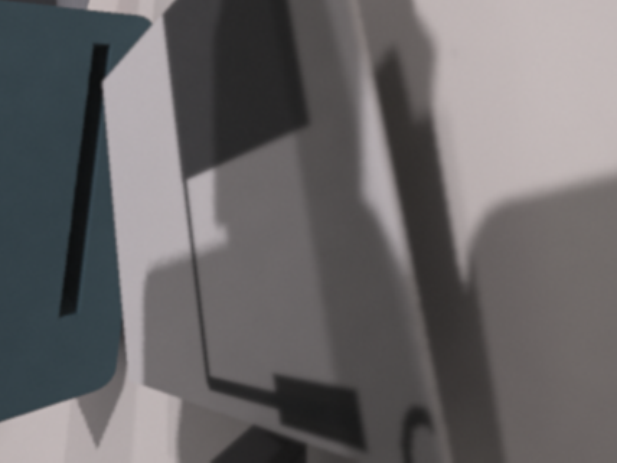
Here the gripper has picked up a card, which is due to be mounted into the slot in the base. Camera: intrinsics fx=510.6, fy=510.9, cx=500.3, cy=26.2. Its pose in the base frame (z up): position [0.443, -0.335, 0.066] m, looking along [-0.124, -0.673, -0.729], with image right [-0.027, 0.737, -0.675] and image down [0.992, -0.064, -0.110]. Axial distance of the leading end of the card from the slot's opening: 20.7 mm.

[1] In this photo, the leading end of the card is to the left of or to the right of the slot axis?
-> Right

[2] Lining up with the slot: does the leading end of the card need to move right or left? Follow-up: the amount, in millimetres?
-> Left, 1.9 mm

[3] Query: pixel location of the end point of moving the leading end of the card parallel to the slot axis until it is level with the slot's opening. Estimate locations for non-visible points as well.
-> (95, 202)

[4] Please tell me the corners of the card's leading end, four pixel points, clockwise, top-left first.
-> (103, 89), (108, 88), (134, 369), (127, 372)

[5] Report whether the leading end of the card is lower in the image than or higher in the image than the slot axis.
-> Lower

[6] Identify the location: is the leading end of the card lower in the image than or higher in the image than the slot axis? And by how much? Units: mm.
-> Lower, 6.0 mm

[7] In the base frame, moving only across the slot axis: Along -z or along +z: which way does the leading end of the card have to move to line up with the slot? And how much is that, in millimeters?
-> +z, 2.2 mm

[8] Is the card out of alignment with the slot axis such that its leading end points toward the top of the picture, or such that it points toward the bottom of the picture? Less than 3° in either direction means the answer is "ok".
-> Down

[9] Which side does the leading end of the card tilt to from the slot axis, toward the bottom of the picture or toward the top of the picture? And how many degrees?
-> Down, 16°

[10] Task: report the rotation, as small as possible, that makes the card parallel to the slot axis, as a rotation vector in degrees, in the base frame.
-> [0, 0, -16]

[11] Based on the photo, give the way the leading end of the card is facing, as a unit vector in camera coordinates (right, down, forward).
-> [-0.71, 0.33, 0.62]

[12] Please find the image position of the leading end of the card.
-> (117, 221)

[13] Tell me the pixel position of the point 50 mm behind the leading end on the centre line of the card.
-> (217, 182)

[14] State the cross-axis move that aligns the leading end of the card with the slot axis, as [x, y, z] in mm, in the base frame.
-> [-5.9, 0.0, 2.2]

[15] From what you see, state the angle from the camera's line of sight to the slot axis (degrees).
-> 12°

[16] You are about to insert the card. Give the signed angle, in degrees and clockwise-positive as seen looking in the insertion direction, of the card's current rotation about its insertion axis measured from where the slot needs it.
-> -7°

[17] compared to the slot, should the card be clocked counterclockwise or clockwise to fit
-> clockwise

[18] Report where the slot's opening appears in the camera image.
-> (85, 175)

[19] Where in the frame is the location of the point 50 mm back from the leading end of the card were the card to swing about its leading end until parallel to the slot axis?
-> (213, 301)
